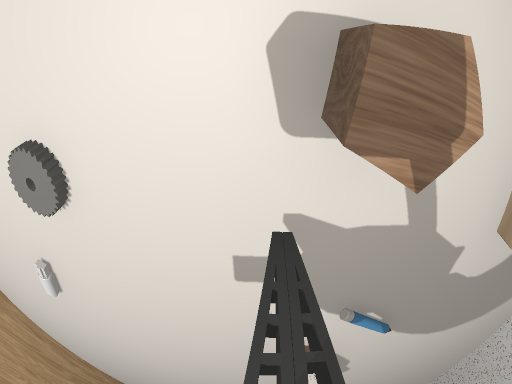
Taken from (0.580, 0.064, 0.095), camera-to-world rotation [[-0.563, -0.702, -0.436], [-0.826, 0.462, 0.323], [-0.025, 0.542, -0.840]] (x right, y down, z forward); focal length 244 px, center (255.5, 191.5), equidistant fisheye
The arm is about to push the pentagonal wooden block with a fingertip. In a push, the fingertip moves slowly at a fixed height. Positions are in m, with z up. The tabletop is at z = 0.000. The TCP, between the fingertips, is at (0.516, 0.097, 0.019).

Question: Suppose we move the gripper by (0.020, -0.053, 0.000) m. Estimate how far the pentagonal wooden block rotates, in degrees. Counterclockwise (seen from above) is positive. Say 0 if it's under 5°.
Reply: 0

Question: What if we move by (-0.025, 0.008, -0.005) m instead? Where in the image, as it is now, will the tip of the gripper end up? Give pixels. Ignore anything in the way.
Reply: (292, 265)

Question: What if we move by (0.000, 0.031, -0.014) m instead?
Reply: (227, 241)
